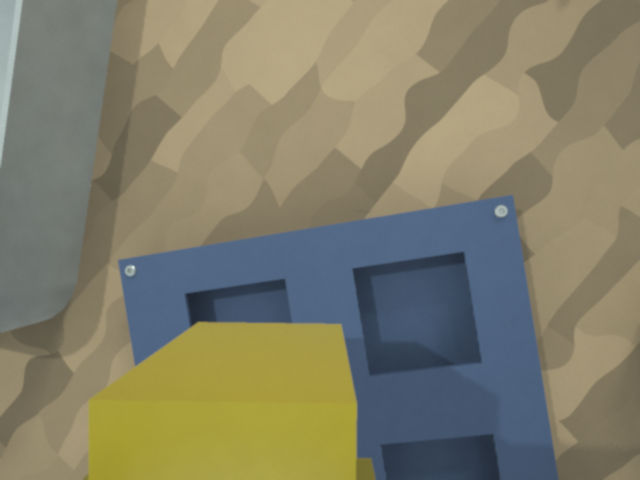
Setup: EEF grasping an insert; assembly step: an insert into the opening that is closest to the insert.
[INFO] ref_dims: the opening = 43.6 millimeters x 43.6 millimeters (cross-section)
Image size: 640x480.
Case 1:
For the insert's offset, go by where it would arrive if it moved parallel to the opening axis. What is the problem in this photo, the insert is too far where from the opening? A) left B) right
B
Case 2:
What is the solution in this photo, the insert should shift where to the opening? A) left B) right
A
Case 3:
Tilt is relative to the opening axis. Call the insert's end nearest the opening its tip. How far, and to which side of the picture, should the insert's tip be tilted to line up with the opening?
6° to the right
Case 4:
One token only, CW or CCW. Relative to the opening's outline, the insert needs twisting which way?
CCW
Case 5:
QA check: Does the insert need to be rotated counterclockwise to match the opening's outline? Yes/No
Yes
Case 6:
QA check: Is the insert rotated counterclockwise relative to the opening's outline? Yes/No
No
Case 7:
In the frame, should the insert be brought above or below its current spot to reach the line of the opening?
Above
